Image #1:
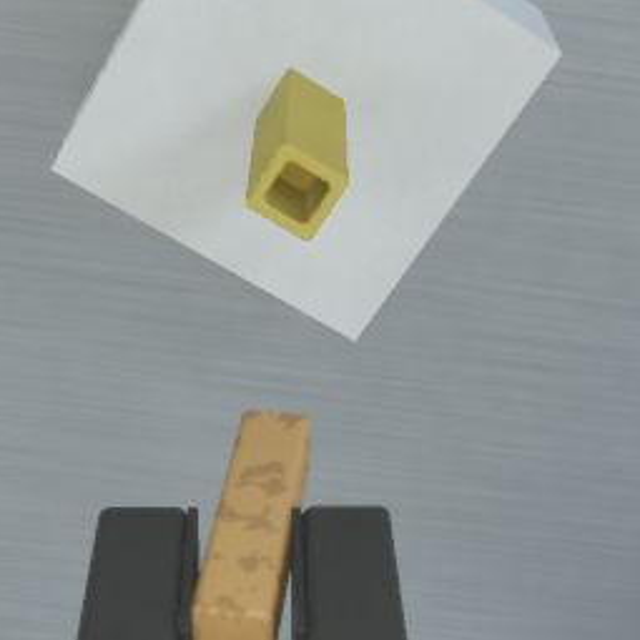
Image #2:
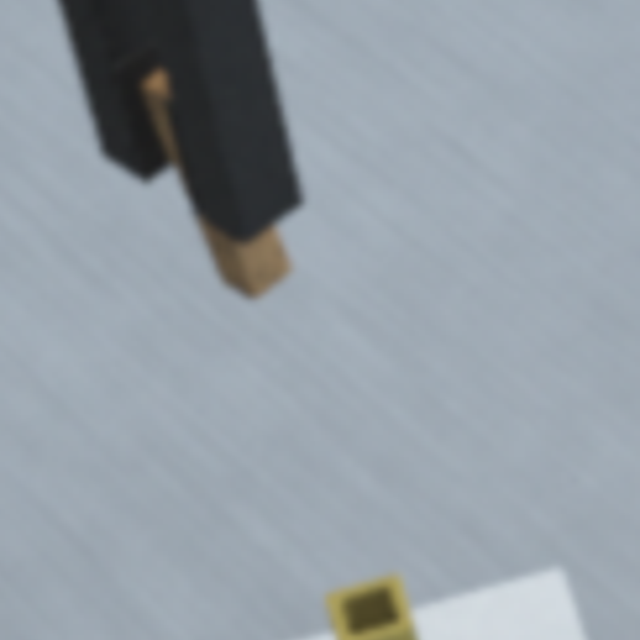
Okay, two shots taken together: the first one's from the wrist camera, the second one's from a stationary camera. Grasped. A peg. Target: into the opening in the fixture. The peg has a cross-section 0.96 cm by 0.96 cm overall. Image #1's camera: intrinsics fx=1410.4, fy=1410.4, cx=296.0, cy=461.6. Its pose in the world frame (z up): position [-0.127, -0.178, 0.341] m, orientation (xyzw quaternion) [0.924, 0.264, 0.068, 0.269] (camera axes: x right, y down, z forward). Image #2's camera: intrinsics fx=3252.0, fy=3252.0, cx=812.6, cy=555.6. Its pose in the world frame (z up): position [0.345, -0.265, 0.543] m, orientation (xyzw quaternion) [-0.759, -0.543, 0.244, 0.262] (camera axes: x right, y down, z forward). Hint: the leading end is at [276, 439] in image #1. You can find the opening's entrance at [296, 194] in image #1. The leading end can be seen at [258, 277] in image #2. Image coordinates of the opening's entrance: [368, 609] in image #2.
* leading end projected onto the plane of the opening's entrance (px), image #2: [355, 612]
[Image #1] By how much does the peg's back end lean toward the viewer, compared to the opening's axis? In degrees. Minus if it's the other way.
-2
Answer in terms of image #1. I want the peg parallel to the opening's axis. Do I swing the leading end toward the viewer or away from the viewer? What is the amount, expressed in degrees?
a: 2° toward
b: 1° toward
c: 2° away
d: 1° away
c
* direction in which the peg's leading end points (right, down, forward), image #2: [0.18, 0.68, 0.71]
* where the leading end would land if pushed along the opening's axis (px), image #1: [288, 203]
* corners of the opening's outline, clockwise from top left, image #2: [338, 598], [388, 584], [399, 621], [348, 635]
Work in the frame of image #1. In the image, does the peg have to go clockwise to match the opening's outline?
Yes.
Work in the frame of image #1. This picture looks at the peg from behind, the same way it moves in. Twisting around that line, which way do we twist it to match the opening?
Clockwise.
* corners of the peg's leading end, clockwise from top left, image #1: [246, 411], [306, 415], [306, 466], [247, 462]
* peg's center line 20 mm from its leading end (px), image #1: [257, 524]
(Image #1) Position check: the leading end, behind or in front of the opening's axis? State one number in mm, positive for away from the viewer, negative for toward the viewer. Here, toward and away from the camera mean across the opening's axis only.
2.0
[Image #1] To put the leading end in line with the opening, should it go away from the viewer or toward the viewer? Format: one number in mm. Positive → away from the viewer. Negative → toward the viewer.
-2.0
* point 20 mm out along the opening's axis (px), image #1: [295, 235]
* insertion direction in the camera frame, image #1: [0.02, -0.53, 0.85]
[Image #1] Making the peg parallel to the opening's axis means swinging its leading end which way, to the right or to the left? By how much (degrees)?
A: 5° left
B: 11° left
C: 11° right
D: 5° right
A
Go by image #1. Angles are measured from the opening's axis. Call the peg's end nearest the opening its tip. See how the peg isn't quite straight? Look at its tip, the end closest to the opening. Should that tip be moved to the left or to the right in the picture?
Left
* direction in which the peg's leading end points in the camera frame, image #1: [0.11, -0.56, 0.82]
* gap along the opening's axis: 87.5 mm
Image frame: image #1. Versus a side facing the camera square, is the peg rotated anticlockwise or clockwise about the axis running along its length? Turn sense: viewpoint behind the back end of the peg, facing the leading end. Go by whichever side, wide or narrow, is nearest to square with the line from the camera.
anticlockwise
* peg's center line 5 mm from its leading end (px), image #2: [249, 255]
